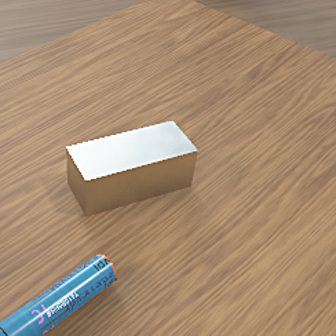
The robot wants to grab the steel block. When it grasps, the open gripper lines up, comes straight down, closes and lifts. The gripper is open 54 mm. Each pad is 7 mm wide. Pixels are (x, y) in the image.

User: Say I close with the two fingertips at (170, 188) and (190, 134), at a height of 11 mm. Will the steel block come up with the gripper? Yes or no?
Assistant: No
